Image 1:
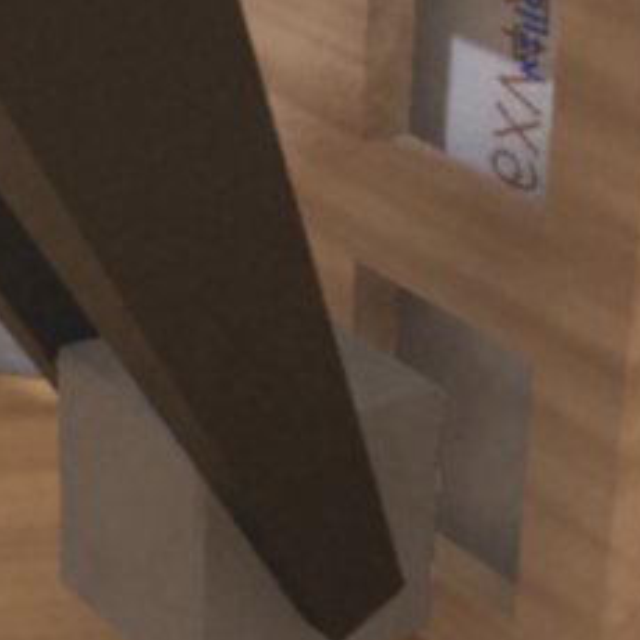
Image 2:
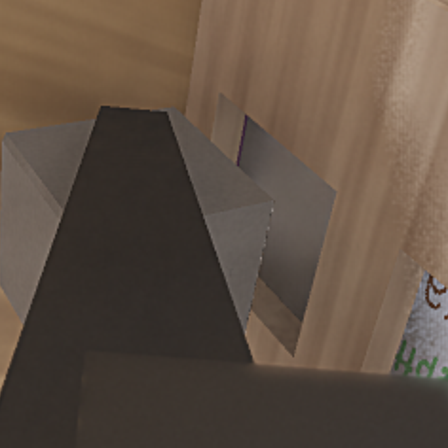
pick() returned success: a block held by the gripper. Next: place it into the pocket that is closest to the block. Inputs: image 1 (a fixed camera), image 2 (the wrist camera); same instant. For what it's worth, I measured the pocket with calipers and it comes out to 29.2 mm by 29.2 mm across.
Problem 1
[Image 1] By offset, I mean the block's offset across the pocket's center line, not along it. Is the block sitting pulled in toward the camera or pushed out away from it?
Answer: Pushed out away from the camera, 1 mm.
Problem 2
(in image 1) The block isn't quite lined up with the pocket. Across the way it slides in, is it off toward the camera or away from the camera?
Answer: away
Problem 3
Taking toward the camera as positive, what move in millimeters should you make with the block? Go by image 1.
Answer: 1 mm
